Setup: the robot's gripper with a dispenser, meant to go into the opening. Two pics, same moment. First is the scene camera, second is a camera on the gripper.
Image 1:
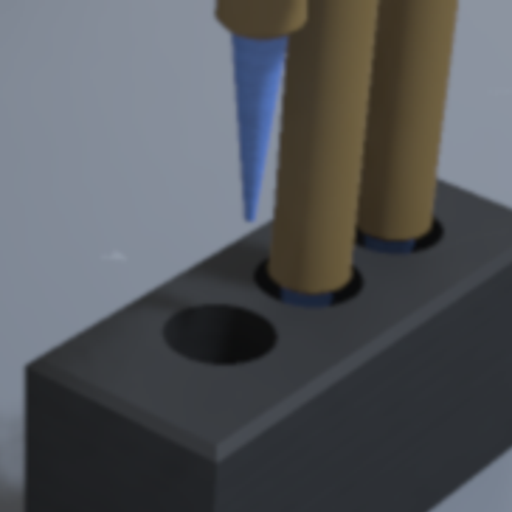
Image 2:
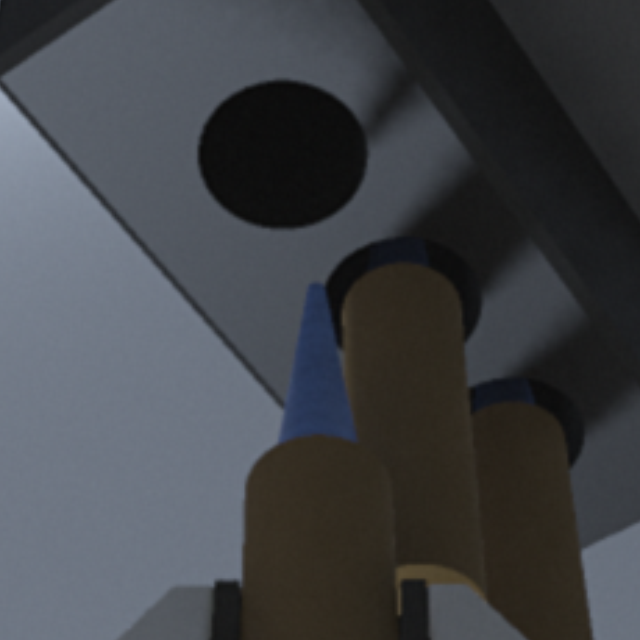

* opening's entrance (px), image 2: (282, 156)
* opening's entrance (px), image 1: (220, 334)
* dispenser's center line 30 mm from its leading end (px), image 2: (318, 551)
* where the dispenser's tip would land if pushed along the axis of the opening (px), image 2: (315, 196)
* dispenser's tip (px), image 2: (316, 289)
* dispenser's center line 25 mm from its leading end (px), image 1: (260, 7)

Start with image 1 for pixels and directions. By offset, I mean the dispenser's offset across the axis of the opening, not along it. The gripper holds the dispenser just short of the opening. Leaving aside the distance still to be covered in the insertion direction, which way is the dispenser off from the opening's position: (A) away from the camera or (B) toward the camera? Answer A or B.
A

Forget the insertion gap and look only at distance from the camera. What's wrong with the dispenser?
Too far from the camera.
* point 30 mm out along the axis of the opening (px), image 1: (234, 91)

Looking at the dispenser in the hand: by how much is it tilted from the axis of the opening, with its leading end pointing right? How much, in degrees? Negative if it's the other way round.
1

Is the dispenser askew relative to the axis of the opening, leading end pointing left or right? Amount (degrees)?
right, 1 deg
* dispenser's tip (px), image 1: (249, 219)
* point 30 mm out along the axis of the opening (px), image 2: (277, 389)
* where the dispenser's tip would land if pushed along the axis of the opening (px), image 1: (242, 318)

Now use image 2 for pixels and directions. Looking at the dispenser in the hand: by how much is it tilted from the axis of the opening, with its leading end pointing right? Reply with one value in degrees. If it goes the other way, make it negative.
0
